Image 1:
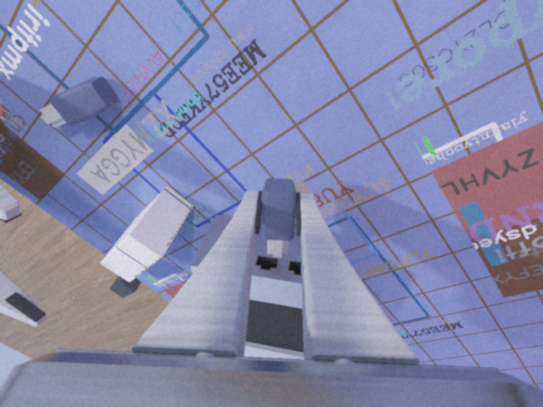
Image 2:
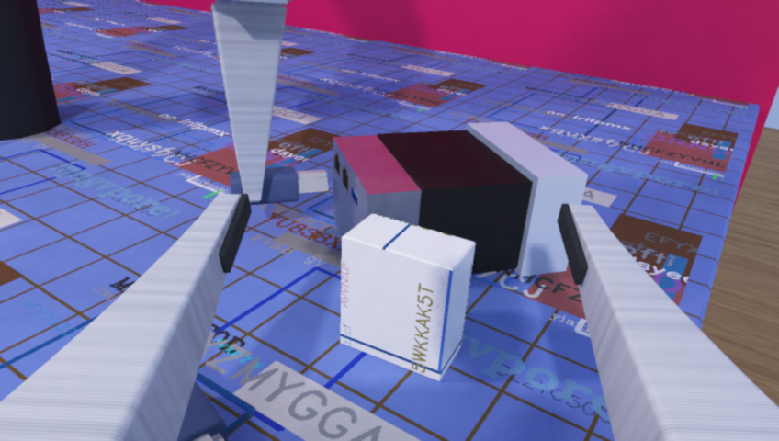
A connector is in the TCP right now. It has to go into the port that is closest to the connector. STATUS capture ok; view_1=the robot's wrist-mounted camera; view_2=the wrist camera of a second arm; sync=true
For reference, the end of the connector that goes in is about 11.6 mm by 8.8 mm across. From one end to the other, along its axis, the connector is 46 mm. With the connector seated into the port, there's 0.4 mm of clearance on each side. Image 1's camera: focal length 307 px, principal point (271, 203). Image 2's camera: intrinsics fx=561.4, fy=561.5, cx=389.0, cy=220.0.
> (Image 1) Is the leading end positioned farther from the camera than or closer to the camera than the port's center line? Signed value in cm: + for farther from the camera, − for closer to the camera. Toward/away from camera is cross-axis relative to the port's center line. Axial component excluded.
0.18

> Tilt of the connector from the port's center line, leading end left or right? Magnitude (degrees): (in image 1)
0°

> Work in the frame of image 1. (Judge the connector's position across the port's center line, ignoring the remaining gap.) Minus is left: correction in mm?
-5.9 mm

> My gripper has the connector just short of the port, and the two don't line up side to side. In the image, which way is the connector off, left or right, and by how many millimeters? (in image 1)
Right, 5.9 mm

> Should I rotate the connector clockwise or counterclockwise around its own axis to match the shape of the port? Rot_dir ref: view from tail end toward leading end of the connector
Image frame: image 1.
clockwise

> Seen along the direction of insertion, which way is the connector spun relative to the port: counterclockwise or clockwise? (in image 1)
It's spun counterclockwise.

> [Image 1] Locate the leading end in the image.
(277, 250)

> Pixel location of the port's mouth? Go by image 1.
(267, 261)

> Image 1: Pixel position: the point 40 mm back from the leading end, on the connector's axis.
(279, 194)

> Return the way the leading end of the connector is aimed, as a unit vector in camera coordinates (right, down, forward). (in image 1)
[-0.01, 0.78, 0.63]

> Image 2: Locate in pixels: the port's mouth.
(345, 179)

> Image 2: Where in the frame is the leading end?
(326, 181)

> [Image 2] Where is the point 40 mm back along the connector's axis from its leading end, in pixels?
(243, 187)

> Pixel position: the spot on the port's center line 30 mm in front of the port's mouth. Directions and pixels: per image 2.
(283, 183)

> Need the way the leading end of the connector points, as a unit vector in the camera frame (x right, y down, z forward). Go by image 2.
[0.96, -0.09, 0.28]

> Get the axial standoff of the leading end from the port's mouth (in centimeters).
0.85 cm

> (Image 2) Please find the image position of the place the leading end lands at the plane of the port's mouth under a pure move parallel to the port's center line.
(342, 180)

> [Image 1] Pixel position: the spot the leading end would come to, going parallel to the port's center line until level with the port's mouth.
(277, 259)
